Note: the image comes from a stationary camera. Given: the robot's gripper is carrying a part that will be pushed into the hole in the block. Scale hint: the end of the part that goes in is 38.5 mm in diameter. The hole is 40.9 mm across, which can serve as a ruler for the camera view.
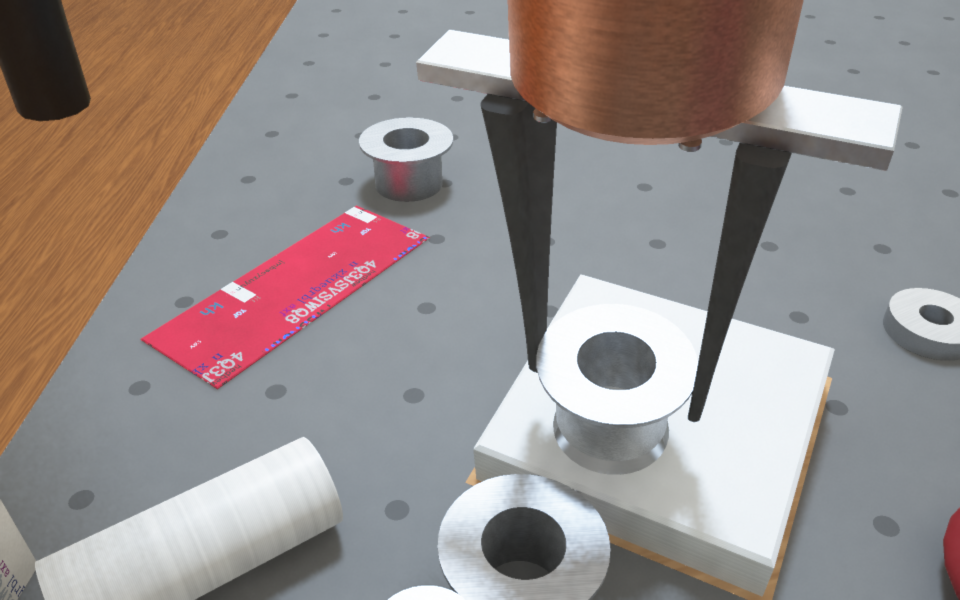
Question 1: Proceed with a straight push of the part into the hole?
Yes. It's lined up and straight, so push it straight in.

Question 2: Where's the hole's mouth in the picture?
(610, 425)

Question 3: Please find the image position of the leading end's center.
(611, 415)

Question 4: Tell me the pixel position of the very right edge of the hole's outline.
(669, 432)

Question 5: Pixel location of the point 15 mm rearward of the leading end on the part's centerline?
(613, 387)

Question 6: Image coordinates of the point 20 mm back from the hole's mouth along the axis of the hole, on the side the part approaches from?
(614, 390)

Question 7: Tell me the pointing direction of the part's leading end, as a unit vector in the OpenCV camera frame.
[0.05, 0.72, 0.70]

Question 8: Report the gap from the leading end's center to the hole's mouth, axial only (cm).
0.63

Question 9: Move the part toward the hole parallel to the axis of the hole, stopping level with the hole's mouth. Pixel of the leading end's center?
(610, 426)

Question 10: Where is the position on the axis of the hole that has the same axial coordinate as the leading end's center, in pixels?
(611, 414)
